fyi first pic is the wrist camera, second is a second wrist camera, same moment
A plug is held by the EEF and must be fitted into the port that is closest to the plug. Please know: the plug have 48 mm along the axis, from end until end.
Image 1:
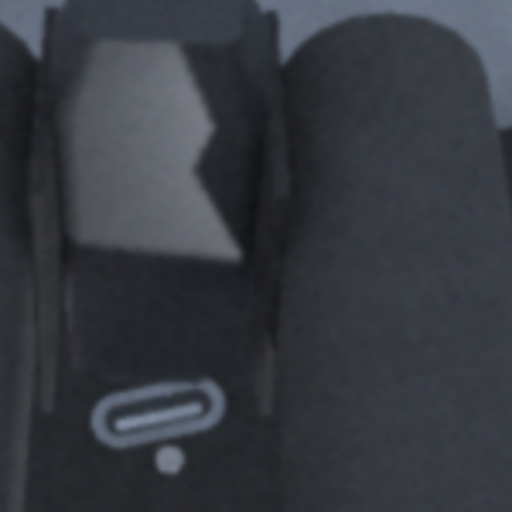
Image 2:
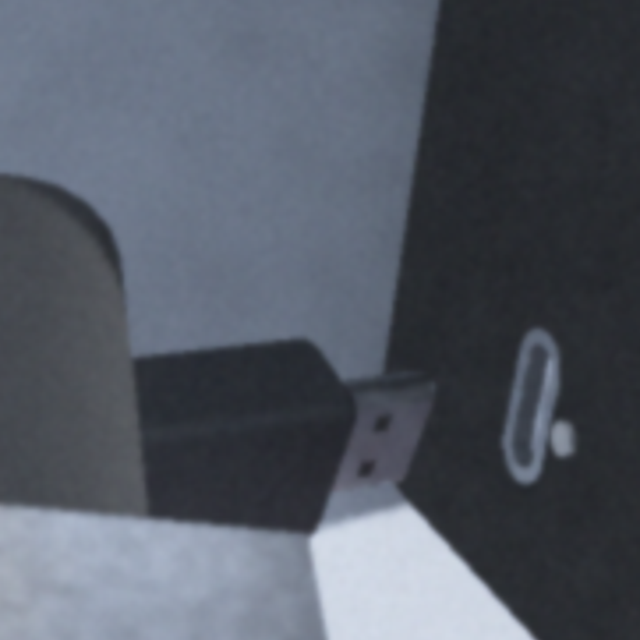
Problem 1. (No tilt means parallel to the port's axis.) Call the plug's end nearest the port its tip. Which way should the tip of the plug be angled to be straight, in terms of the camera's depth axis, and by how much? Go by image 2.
Toward the camera, 4°

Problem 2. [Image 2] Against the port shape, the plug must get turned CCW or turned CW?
CCW
